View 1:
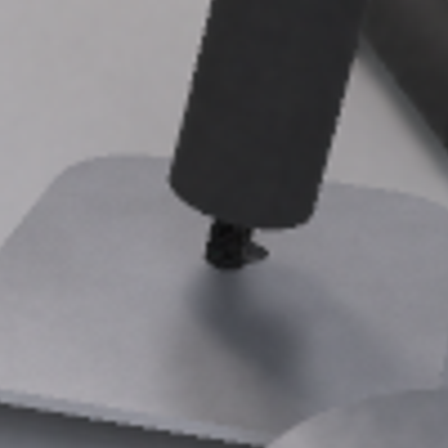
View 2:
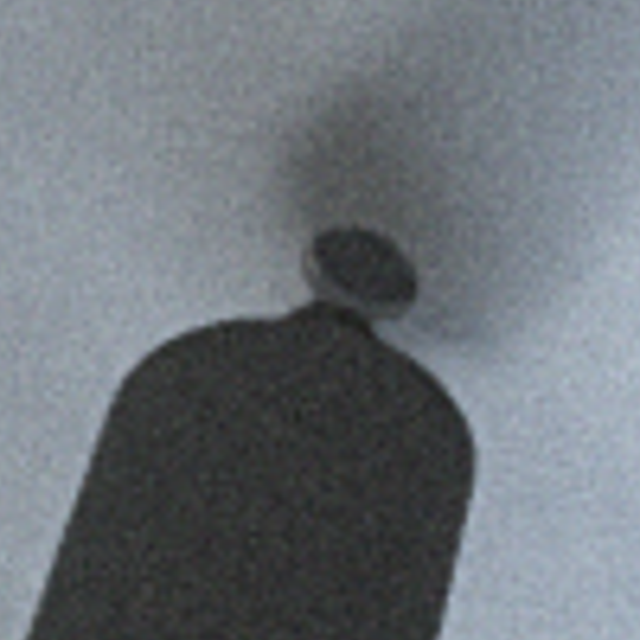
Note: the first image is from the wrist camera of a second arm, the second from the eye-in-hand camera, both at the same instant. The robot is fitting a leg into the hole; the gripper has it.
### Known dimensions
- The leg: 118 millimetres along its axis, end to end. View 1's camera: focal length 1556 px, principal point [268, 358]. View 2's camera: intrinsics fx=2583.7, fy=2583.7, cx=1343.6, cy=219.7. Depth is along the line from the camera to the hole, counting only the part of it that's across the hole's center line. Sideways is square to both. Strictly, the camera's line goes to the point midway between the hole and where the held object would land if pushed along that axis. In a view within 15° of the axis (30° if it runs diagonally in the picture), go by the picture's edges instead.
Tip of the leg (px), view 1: [224, 261]
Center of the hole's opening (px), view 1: [243, 252]
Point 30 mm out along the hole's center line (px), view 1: [254, 101]
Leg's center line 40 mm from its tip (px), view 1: [275, 60]
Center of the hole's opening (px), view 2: [360, 275]
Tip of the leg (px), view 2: [328, 337]
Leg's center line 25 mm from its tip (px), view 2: [266, 549]
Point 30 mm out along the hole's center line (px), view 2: [215, 527]
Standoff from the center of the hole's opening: 0.7 mm
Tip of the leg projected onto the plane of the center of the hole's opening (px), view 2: [331, 331]
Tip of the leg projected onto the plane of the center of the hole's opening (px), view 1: [223, 265]
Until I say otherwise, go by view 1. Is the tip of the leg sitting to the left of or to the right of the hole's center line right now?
Left
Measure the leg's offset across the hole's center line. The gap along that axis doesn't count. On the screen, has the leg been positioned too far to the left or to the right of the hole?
It has been positioned too far to the left.
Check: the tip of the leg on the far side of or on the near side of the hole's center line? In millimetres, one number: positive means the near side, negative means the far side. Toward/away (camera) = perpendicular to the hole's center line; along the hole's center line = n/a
5.9
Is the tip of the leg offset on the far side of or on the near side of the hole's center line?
Near side
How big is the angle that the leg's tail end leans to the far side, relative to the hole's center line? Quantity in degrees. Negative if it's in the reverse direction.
-1
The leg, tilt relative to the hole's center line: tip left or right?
Left
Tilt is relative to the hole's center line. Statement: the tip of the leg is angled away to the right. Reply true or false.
false
